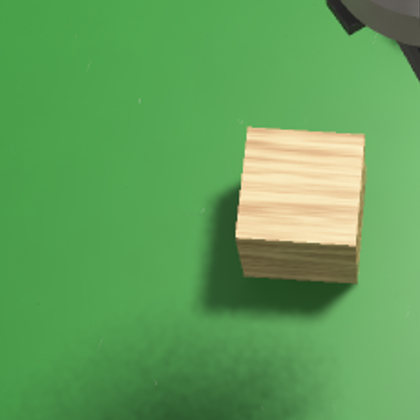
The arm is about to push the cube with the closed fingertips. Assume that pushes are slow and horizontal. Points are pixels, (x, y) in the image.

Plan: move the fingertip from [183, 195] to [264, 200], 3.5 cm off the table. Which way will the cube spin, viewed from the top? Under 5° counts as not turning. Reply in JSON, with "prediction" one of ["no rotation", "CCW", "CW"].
{"prediction": "no rotation"}
